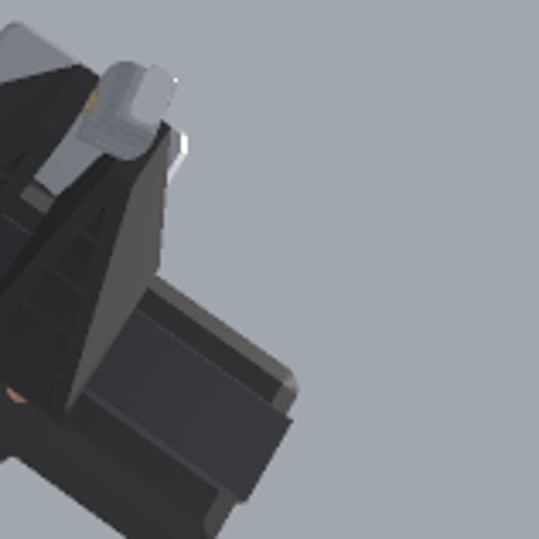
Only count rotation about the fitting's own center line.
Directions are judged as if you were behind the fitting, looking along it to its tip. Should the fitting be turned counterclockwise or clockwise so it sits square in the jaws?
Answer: Counterclockwise
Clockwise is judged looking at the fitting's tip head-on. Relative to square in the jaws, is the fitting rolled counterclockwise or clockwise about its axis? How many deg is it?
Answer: Counterclockwise, 11 deg
